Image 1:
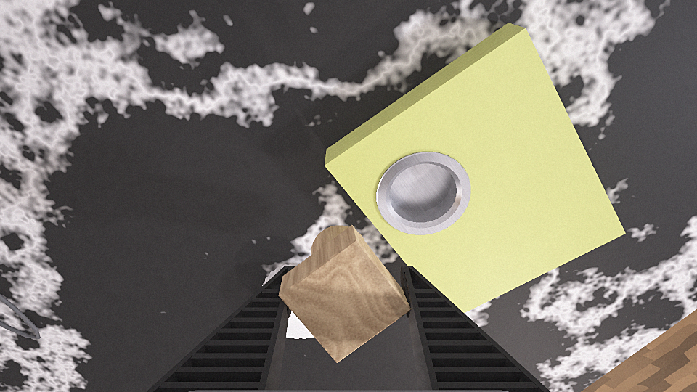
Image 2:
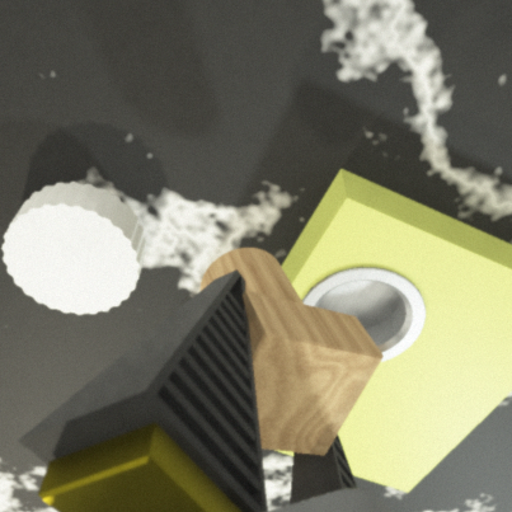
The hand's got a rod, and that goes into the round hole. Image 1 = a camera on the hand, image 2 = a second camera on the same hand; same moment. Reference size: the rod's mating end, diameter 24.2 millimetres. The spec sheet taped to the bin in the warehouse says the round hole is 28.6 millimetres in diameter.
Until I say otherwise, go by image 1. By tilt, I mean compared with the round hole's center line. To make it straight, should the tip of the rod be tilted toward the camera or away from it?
The tip should be tilted 16.5° toward the camera.
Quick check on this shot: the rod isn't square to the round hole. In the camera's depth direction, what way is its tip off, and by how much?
Away from the camera, 16.5°
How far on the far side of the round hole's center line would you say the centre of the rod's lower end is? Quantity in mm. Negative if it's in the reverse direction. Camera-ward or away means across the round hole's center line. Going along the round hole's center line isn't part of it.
16.6
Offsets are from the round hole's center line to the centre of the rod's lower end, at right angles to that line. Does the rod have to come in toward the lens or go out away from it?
in
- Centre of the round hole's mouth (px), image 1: [423, 196]
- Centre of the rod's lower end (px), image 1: [339, 252]
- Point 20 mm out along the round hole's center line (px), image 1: [432, 221]
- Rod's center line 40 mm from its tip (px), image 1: [344, 292]
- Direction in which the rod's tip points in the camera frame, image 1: [-0.07, -0.20, 0.98]
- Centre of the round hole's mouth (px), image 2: [361, 320]
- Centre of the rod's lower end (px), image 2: [242, 285]
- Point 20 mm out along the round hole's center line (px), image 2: [369, 366]
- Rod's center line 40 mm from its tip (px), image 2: [286, 376]
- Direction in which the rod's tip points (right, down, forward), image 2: [-0.28, -0.48, 0.83]
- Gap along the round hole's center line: 9.7 mm
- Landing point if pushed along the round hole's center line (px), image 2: [243, 265]
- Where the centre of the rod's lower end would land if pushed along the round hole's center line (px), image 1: [339, 239]
